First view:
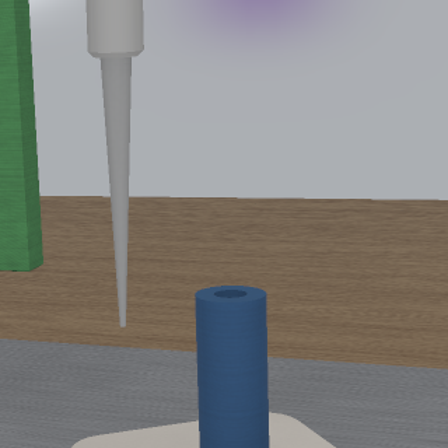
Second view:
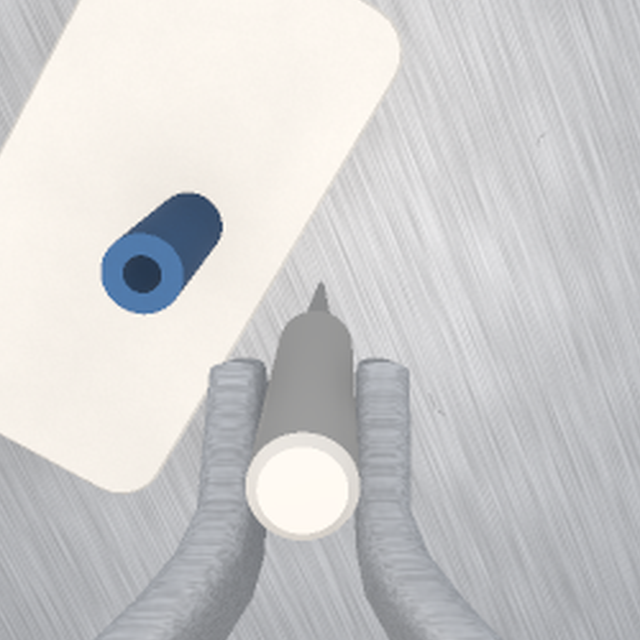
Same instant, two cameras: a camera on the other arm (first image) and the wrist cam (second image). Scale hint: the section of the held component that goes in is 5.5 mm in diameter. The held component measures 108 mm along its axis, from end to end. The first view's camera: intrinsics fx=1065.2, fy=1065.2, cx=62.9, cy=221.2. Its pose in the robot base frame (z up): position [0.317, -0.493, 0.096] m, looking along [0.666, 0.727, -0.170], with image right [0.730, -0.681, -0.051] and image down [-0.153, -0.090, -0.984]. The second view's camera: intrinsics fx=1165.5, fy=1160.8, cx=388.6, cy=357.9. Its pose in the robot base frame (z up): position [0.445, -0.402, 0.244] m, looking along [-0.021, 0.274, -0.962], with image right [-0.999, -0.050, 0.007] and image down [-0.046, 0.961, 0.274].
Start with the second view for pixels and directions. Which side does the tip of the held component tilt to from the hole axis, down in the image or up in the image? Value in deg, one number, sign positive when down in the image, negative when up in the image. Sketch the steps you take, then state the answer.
Tip at [321, 285]
50 mm back along its center line: [315, 345]
If it were straight, that would be at [302, 364]
The difference has a component of 18.7 px up in the image
At about 7.15 px/mm, that's 18.7 / 7.15 = 2.6 mm
Its back end leans asin(2.6 / 50) = 3° that way, so its tip points down in the image
So: 3
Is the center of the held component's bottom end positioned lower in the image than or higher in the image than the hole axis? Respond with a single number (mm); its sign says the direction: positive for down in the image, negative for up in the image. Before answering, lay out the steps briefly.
Tip at [321, 285], hole at [142, 274]
Gap along the axis ≈ 0.2 mm
Pushed straight in, it lands at [321, 285]
Its miss has a component of 11.0 px down in the image
Scale that way ≈ 5.57 px/mm
Offset = 11.0 / 5.57 = 2.0 mm
So: 2.0
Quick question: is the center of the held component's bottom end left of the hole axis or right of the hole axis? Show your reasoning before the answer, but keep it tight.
Tip at [321, 285], hole at [142, 274]
Gap along the axis ≈ 0.2 mm
Pushed straight in, it lands at [321, 285]
Its miss has a component of 178.6 px right
Scale that way ≈ 5.7 px/mm
Offset = 178.6 / 5.7 = 31.3 mm
So: Right
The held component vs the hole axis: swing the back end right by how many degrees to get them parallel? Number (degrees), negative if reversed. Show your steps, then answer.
Tip at [321, 285]
50 mm back along its center line: [315, 345]
If it were straight, that would be at [302, 364]
The difference has a component of 13.1 px right
At about 7.46 px/mm, that's 13.1 / 7.46 = 1.8 mm
Its back end leans asin(1.8 / 50) = 2° that way, so its tip points left
So: -2
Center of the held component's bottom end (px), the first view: [123, 325]
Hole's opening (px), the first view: [230, 293]
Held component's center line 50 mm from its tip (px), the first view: [115, 54]
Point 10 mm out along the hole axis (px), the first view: [229, 246]
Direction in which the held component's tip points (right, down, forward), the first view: [0.04, 0.97, 0.23]
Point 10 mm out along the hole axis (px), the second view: [130, 286]
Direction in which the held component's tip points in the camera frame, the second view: [-0.04, -0.22, 0.97]
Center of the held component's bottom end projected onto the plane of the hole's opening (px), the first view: [123, 326]
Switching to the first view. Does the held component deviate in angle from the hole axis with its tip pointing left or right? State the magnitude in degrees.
Left, 1°
